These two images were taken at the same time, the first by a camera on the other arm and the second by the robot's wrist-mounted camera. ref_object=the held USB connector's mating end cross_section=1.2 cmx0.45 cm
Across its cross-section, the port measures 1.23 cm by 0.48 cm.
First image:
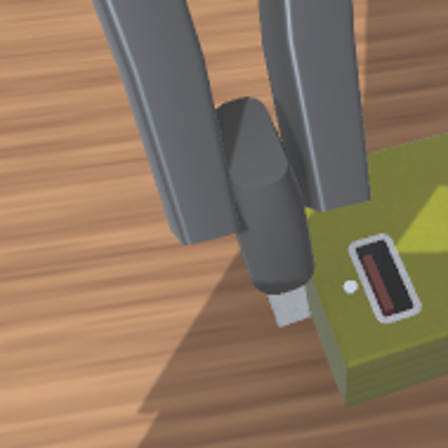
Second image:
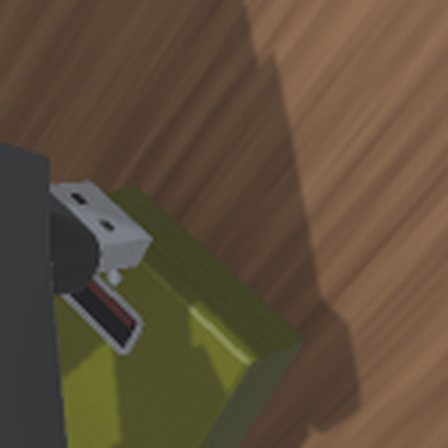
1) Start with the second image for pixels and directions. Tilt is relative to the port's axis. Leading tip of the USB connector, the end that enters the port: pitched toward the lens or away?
Away
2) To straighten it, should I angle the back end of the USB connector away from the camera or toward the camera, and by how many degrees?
Away from the camera, 4 degrees
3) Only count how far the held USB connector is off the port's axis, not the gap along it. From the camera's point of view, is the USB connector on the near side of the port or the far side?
The near side.
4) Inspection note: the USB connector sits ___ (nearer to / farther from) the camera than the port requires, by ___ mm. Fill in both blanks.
Nearer to, 11.7 mm
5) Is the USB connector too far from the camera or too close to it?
Too close to the camera, by 11.7 mm.
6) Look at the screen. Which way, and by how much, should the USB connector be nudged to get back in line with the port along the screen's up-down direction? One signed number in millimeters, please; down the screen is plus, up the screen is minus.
+10.0 mm
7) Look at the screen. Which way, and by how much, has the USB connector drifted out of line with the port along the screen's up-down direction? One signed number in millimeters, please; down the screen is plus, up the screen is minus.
-10.0 mm
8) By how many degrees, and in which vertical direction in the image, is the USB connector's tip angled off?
3° down
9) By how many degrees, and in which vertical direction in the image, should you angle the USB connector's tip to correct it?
3° up
